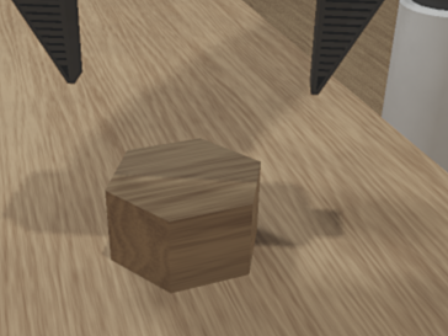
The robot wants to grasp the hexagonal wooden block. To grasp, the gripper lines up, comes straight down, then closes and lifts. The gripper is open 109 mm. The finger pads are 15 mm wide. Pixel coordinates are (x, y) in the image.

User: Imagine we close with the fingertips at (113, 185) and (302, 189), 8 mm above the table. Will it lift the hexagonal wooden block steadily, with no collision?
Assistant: No
